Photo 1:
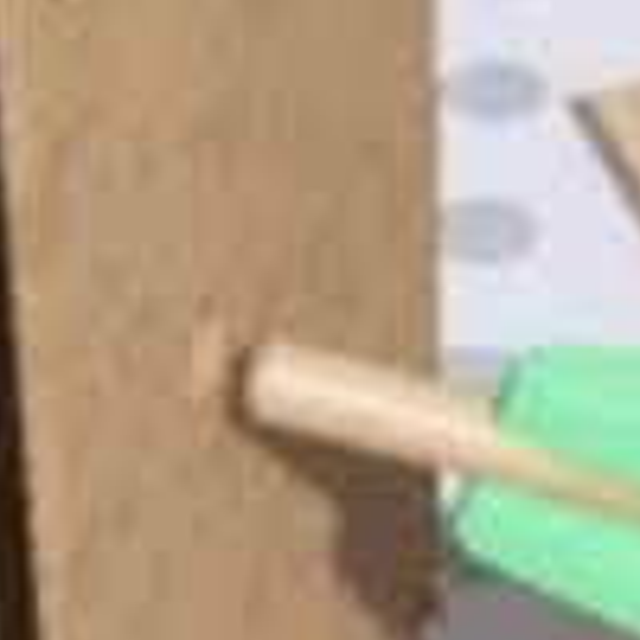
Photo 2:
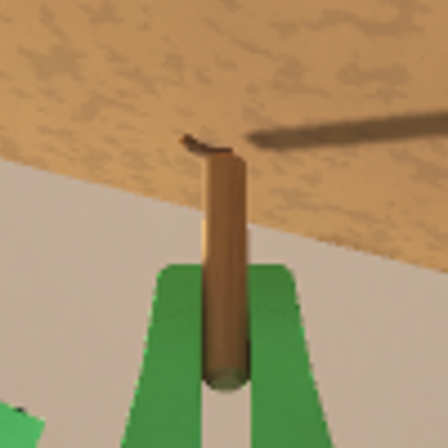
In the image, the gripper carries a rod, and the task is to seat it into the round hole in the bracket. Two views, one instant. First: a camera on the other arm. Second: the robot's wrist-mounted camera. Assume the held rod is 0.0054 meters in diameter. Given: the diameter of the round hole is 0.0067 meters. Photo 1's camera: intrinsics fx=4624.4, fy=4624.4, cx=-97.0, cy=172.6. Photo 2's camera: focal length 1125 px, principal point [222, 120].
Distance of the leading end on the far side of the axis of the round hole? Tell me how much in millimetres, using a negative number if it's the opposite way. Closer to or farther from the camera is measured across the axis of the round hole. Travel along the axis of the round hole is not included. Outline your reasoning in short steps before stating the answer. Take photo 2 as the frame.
Photo 2: leading end at [224, 160], round hole at [207, 148]
Photo 1: leading end at [246, 373], round hole at [200, 357]
Let g be the gap along the axis, d the offset away from photo 2's camera, and s the offset to the right in photo 2
s ≈ 2.5 mm
In photo 2 it looks 0.8 mm out along the axis: 0.93 g + 0.38 d = 0.8
In photo 1 it looks 3.0 mm out along the axis: 0.96 g - 0.22 d + 0.15 s = 3.0
Solving: g = 2.1 mm, d = -2.9 mm
Answer: -2.9

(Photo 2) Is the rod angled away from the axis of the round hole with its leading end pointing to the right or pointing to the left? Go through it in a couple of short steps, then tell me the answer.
Leading end at [224, 160]
30 mm back along its center line: [226, 384]
If it were straight, that would be at [153, 391]
The difference has a component of 65.1 px to the right
At about 8.9 px/mm, that's 65.1 / 8.9 = 7.3 mm
Its tail end leans asin(7.3 / 30) = 14° that way, so its leading end points to the left
Answer: Left

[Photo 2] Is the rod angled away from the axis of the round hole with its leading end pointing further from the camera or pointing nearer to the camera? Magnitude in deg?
Further, 15 deg

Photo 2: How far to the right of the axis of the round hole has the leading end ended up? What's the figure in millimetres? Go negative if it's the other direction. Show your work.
Leading end at [224, 160], round hole at [207, 148]
Gap along the axis ≈ 2.1 mm
Pushed straight in, it lands at [229, 145]
Its miss has a component of 19.4 px to the right
Scale that way ≈ 7.83 px/mm
Offset = 19.4 / 7.83 = 2.5 mm
Answer: 2.5

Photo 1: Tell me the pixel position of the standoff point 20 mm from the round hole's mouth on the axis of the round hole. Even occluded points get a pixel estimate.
[509, 419]

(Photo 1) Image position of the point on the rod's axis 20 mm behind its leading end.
[551, 455]

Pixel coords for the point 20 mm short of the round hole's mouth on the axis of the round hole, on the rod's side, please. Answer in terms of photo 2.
[162, 293]

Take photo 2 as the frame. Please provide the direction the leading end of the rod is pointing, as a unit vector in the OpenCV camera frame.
[0.00, -0.80, 0.60]

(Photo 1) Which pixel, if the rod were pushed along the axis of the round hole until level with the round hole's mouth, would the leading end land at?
[215, 367]

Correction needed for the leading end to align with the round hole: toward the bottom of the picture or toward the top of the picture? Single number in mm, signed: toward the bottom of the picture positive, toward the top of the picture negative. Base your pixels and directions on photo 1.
-0.4
